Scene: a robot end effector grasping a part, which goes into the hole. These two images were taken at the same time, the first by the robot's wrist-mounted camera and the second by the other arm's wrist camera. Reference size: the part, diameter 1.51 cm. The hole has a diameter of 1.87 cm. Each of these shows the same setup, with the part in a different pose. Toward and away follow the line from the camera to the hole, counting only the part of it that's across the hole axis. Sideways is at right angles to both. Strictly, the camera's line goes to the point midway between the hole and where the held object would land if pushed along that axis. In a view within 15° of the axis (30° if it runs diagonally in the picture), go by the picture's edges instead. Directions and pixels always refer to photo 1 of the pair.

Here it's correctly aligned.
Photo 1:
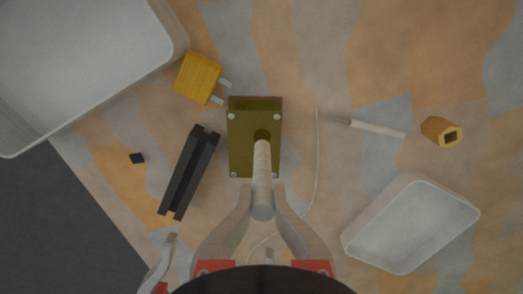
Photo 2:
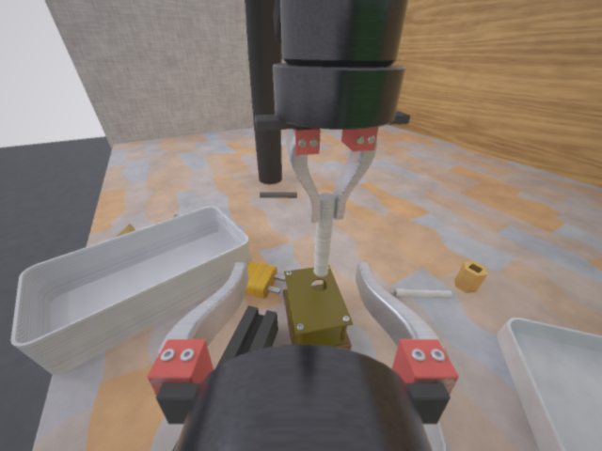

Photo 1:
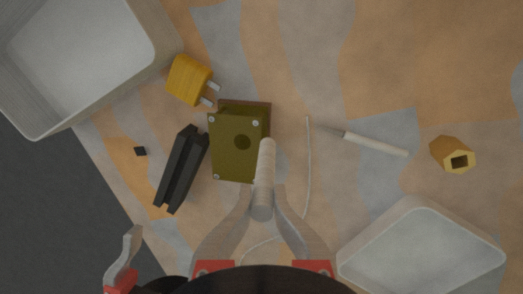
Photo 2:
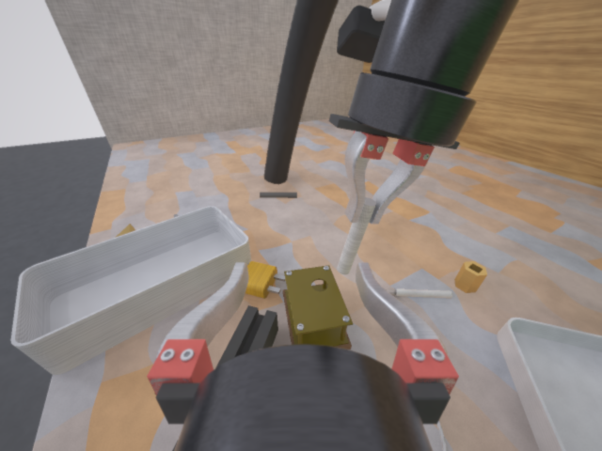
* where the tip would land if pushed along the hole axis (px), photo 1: (269, 139)
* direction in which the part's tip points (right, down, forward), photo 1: [0.07, -0.49, 0.87]
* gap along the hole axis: 12.0 mm
